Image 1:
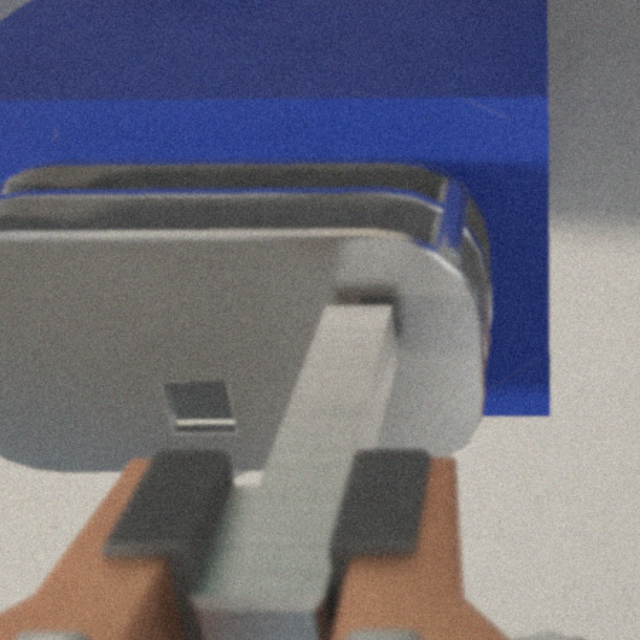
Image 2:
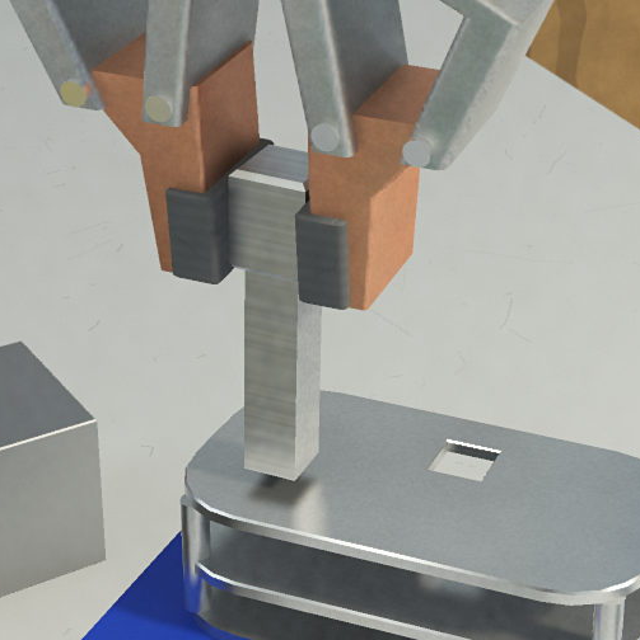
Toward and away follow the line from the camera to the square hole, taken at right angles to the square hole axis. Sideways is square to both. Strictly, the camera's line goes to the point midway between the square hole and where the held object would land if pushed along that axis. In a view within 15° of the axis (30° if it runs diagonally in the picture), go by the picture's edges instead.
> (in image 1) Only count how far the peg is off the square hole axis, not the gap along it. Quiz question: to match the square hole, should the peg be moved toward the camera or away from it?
Away from it
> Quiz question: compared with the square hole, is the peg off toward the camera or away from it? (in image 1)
Toward it
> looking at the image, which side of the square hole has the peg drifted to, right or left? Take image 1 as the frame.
right
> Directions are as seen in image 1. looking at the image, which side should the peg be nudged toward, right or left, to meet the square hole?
left
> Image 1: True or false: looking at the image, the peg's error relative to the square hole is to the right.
True
